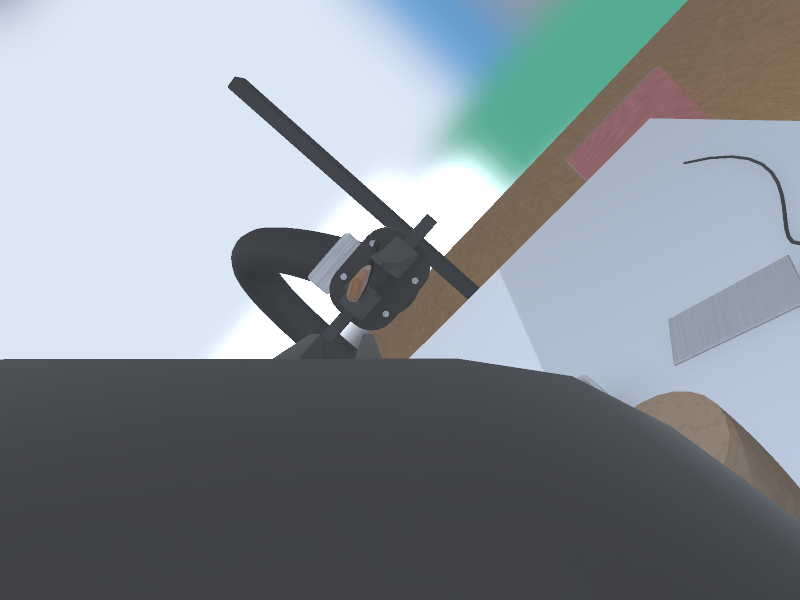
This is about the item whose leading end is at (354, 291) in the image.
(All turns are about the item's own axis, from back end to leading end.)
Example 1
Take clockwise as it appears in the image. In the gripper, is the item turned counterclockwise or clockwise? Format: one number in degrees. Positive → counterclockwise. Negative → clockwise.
25
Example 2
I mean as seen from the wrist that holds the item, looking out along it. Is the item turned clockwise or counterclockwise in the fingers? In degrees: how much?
Clockwise, 25°
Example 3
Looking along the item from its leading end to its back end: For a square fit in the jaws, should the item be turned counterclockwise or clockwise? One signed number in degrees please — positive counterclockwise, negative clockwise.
-25
